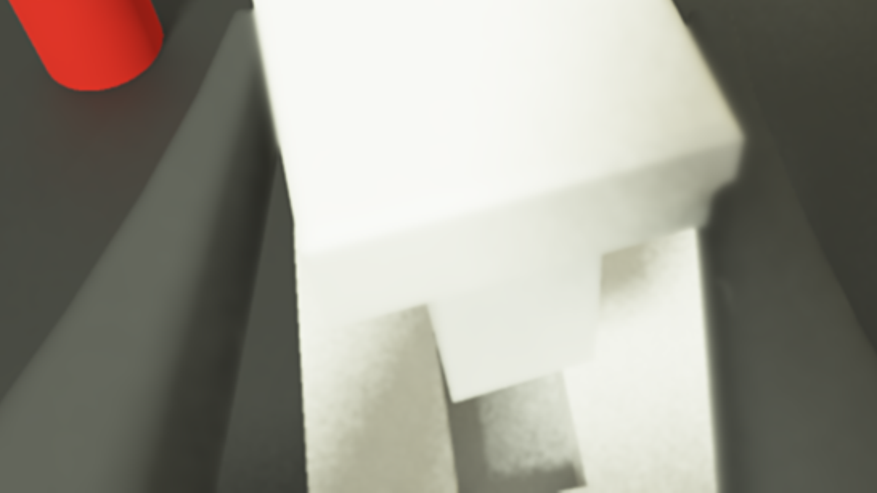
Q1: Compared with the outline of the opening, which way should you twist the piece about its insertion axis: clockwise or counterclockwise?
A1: Twist it clockwise.
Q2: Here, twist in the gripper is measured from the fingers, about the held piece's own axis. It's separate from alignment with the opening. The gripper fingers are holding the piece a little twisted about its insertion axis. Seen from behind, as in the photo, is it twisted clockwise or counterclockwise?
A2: Counterclockwise
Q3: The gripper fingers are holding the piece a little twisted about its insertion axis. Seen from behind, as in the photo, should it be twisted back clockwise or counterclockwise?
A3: Clockwise
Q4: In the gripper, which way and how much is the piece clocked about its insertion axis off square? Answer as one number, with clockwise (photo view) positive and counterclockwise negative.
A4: -18°
